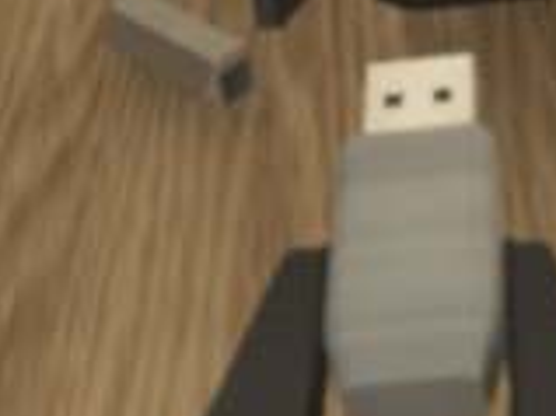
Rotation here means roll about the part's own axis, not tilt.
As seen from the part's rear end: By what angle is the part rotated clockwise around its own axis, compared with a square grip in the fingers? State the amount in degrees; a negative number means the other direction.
-7
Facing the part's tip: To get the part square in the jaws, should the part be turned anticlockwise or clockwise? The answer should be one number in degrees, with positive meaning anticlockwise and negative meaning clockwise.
7
